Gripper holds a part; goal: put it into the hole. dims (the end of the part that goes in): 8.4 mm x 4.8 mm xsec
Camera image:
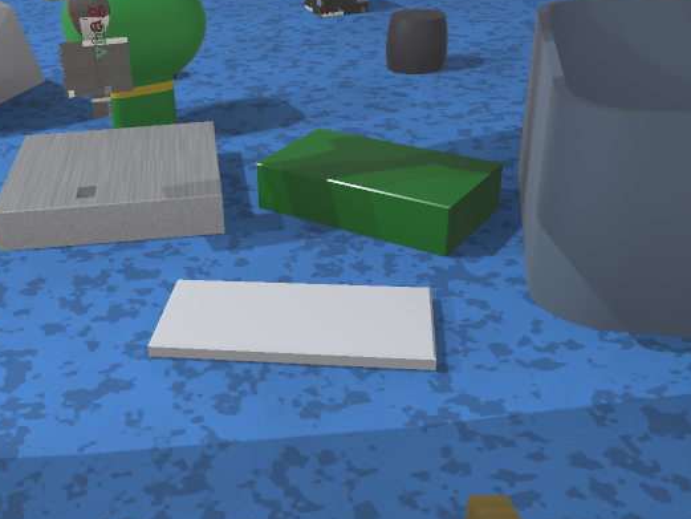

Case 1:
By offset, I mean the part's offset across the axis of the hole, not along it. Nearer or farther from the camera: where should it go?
farther

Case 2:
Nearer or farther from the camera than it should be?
nearer

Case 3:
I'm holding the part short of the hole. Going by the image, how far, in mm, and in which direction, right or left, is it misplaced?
7.8 mm, right

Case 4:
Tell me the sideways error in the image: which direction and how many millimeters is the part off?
Right, 7.8 mm

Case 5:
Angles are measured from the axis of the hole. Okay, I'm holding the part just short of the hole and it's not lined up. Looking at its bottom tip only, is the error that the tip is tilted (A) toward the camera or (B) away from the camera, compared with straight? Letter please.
A

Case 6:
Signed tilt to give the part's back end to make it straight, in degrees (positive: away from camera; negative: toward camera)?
-13°

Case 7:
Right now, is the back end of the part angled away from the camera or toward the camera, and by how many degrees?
Away from the camera, 13 degrees
